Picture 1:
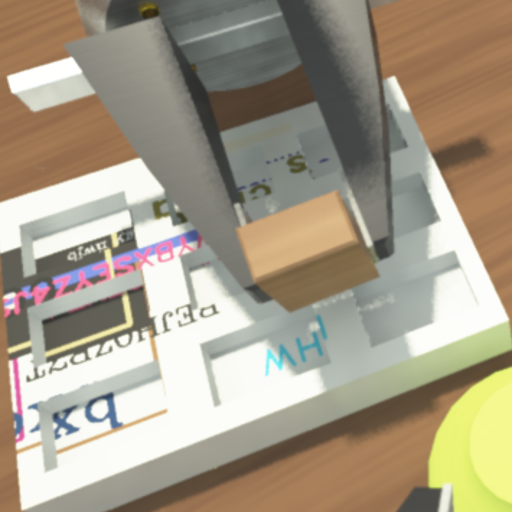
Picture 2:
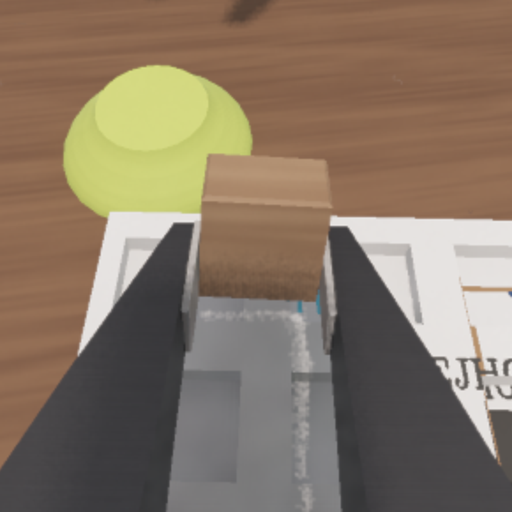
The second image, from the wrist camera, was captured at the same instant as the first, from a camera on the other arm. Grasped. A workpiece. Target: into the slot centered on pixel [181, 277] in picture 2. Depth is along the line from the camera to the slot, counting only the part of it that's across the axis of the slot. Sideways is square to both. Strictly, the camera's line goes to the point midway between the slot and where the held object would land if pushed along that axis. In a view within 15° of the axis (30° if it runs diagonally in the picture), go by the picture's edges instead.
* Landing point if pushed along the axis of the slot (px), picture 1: [343, 303]
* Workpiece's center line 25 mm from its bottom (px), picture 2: [266, 191]
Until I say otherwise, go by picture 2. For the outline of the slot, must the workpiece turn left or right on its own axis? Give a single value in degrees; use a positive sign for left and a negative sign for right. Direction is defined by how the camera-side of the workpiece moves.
0
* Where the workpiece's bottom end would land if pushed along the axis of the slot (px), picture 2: [257, 304]
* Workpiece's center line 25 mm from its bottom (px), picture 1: [300, 240]
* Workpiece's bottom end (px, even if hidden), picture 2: [257, 274]
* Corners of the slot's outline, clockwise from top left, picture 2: [125, 237], [246, 240], [243, 320], [109, 317]
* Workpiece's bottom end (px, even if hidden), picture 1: [326, 271]
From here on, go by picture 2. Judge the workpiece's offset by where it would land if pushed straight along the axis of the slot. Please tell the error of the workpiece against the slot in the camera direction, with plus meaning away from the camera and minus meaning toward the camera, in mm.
-10 mm
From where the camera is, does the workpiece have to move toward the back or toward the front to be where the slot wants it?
back
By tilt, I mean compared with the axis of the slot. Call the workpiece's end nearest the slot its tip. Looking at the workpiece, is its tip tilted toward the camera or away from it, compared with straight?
toward
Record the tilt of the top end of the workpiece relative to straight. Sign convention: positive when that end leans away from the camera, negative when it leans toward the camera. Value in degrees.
15°
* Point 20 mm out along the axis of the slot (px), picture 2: [174, 238]
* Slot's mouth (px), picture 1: [414, 296]
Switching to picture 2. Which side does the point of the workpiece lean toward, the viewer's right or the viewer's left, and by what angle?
The viewer's left, 6°
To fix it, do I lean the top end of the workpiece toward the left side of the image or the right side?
Left side
